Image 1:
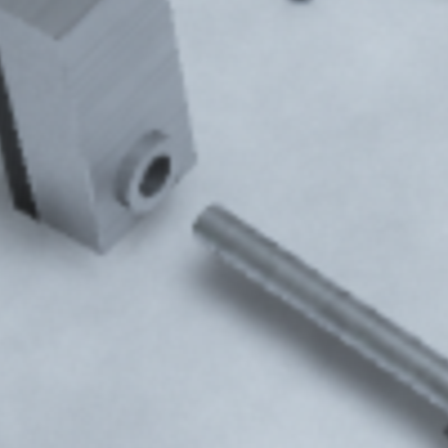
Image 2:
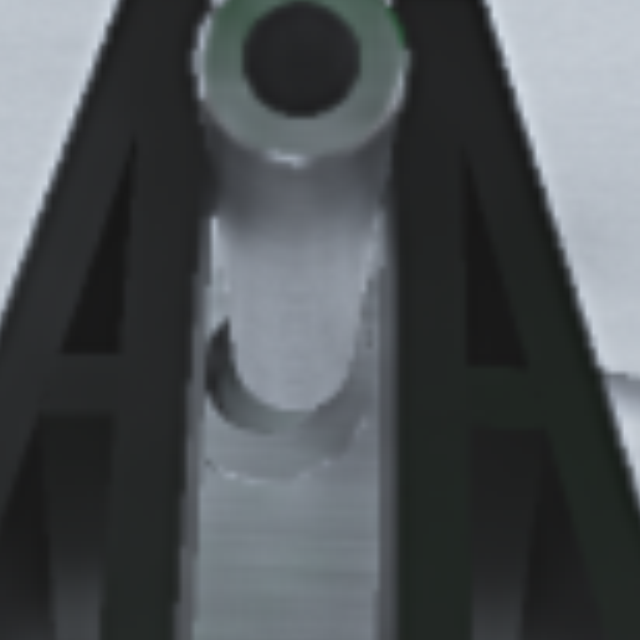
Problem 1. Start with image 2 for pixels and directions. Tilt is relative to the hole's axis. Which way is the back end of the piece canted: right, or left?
It's canted right.
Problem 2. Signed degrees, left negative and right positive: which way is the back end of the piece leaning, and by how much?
+4°
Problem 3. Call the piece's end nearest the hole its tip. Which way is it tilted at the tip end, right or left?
left
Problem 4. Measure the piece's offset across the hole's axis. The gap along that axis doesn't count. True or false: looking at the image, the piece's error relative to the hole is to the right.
True
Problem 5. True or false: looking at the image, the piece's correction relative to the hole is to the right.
False
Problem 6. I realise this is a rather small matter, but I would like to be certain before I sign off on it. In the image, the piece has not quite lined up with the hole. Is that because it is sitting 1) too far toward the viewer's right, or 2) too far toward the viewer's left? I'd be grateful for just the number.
1
